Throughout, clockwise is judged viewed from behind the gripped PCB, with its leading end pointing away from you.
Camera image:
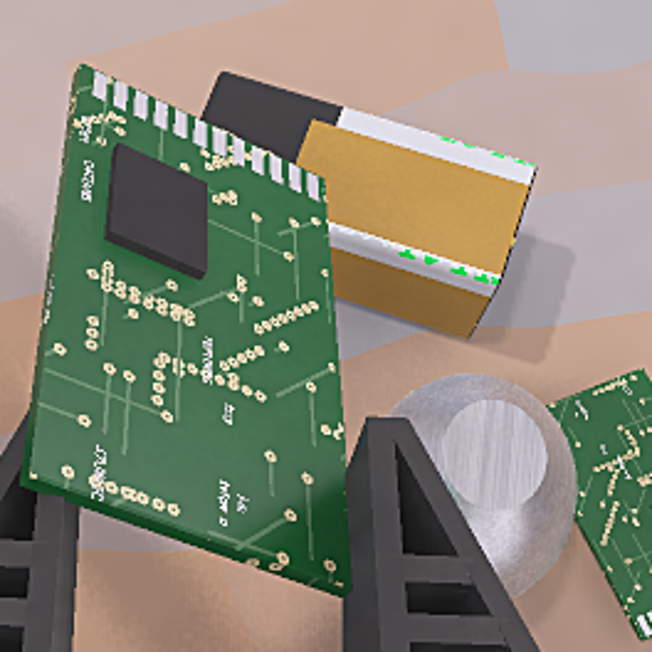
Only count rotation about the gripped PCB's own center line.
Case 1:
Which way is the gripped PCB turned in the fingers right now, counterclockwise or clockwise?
Clockwise
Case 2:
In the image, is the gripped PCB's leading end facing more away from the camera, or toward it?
Away
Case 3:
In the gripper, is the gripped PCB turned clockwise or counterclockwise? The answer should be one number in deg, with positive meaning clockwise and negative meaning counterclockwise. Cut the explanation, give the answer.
+28
